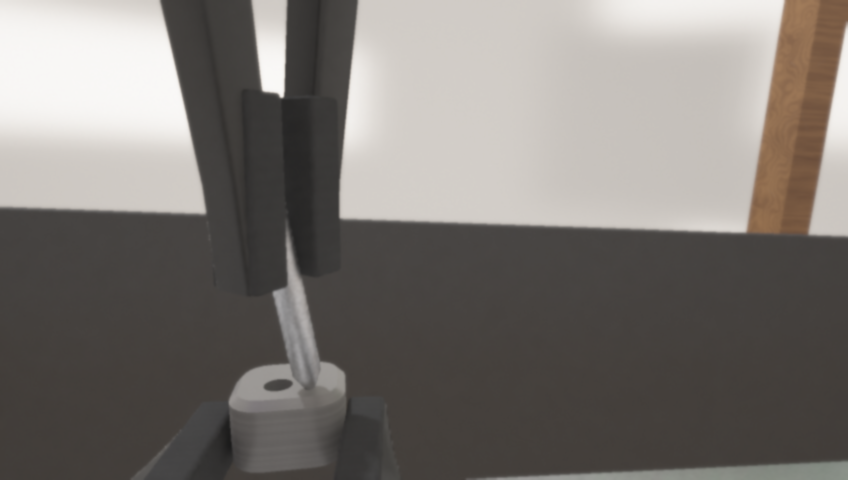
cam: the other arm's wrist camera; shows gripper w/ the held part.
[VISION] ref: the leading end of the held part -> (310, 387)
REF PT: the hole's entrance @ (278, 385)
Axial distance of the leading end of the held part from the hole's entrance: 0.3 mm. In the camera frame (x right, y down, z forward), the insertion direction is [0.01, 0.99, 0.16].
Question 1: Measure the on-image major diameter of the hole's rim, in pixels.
30 px
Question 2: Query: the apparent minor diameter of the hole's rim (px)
12 px
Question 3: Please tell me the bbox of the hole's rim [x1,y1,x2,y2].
[263, 378, 293, 391]
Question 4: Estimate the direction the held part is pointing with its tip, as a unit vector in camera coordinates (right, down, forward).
[0.15, 0.96, 0.24]
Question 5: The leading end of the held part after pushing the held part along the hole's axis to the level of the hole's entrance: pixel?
(310, 388)
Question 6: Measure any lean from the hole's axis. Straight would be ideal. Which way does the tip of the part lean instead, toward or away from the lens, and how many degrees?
Away from the lens, 3°
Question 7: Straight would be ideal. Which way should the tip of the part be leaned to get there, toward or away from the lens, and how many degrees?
Toward the lens, 3°
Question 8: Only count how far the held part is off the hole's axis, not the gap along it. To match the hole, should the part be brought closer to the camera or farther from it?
Farther
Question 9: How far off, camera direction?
3.9 mm too close to the camera.
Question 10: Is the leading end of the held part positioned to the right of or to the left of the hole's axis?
Right
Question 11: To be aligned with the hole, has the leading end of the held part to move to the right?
No
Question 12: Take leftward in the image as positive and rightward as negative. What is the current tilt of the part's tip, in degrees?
-9°
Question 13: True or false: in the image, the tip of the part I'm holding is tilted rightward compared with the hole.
True
